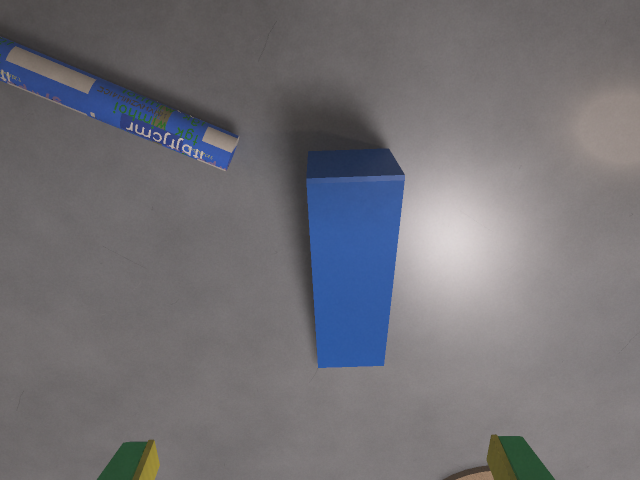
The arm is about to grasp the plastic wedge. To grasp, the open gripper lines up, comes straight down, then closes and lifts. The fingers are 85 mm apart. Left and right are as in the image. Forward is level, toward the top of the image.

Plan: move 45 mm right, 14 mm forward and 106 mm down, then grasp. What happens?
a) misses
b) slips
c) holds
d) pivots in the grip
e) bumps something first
e

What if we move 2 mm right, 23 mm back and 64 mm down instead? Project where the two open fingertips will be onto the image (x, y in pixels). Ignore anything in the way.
(220, 361) and (430, 358)
